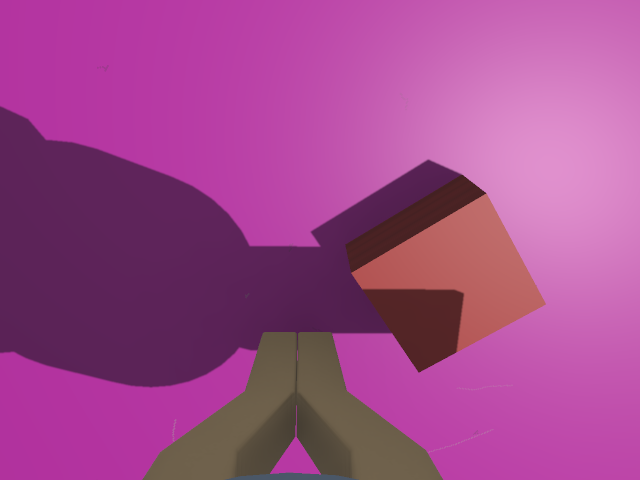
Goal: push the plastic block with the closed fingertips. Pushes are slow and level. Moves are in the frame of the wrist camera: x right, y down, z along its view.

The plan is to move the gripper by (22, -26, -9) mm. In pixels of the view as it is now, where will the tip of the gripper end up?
(388, 255)

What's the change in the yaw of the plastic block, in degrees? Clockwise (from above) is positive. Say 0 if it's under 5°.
36

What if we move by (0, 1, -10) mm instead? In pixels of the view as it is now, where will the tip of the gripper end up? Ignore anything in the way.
(296, 368)

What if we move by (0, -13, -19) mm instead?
(293, 314)
